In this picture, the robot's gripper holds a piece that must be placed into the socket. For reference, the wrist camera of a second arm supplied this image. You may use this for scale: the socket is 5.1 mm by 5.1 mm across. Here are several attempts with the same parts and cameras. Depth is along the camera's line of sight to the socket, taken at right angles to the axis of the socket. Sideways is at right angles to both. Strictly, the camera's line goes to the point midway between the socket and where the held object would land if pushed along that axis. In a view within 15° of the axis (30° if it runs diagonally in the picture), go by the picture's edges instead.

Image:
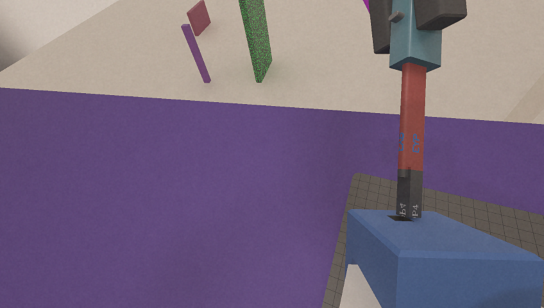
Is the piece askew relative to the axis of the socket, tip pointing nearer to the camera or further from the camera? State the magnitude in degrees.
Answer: nearer, 8 degrees

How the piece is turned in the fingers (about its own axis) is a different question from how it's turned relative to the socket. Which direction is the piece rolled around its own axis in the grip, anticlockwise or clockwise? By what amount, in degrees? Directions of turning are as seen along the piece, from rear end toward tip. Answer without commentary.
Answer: 0 degrees

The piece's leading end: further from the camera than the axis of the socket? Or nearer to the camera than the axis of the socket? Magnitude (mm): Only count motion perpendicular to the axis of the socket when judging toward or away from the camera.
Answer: further, 1.4 mm
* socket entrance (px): (399, 218)
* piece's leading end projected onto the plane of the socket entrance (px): (408, 218)

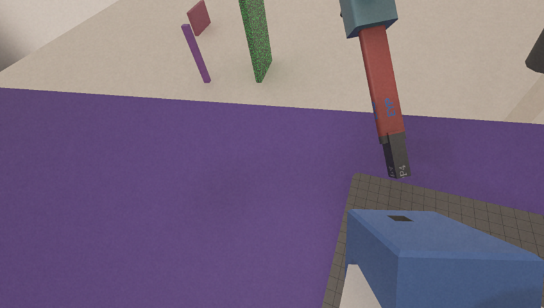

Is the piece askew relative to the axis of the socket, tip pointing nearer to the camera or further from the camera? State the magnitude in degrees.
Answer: further, 7 degrees

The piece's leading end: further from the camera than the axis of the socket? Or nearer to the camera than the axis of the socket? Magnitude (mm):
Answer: further, 5.1 mm
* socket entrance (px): (399, 218)
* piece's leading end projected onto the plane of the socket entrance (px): (397, 213)

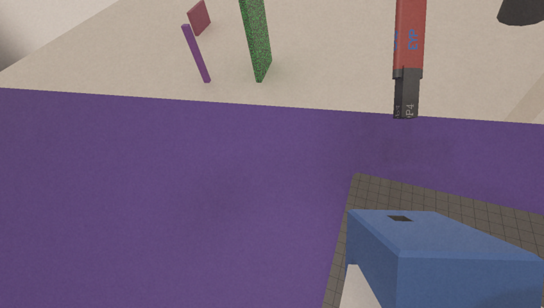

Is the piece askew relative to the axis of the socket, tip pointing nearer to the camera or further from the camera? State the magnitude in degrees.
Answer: 0 degrees

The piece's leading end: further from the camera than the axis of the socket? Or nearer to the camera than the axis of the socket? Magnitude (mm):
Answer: 0.0 mm
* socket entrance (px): (399, 218)
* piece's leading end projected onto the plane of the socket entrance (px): (399, 218)

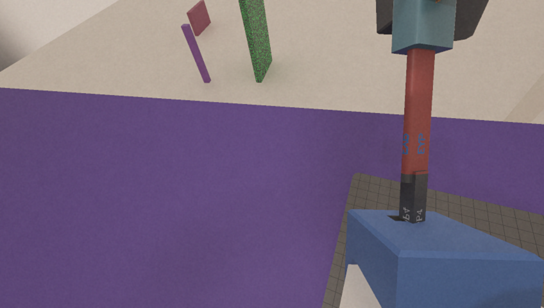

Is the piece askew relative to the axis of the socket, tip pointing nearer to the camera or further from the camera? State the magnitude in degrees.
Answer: further, 5 degrees

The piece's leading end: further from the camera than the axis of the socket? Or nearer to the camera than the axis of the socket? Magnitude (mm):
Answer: nearer, 0.9 mm
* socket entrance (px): (399, 218)
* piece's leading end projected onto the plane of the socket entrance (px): (411, 221)

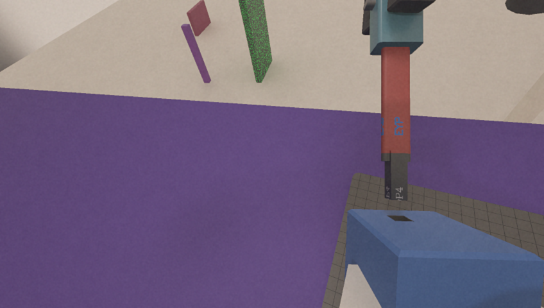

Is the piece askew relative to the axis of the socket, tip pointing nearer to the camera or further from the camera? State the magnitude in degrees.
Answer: nearer, 5 degrees

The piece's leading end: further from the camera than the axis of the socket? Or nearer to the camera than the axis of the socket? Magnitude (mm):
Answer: further, 0.1 mm
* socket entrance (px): (399, 218)
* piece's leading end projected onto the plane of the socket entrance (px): (394, 217)

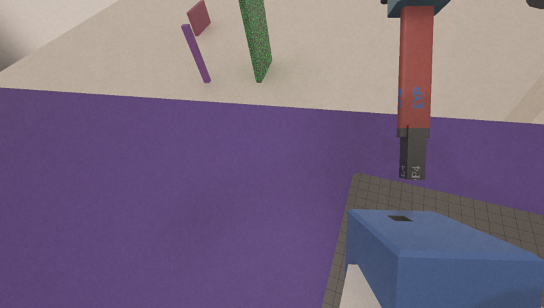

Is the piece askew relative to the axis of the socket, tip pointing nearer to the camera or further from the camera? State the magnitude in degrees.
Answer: nearer, 2 degrees

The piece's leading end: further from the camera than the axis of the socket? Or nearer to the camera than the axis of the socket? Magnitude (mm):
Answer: nearer, 4.1 mm
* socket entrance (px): (399, 218)
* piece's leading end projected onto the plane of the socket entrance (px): (409, 223)

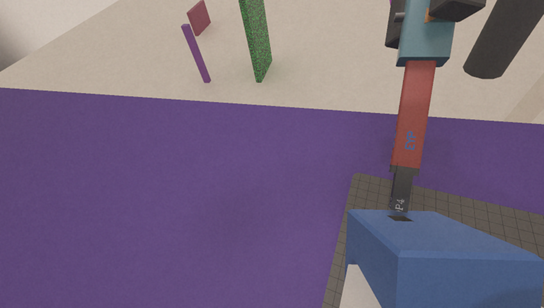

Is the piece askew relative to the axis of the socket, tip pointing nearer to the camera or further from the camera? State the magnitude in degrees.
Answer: nearer, 4 degrees

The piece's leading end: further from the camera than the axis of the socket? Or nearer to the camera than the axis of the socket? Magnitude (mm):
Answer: further, 4.1 mm
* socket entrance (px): (399, 218)
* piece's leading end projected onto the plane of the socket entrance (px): (397, 214)

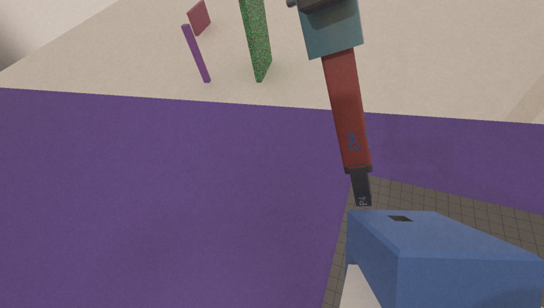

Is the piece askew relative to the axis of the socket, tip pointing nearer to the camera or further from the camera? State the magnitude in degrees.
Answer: further, 24 degrees

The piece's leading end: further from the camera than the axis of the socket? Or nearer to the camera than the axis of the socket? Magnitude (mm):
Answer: further, 1.8 mm
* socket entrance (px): (399, 218)
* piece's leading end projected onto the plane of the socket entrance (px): (363, 211)
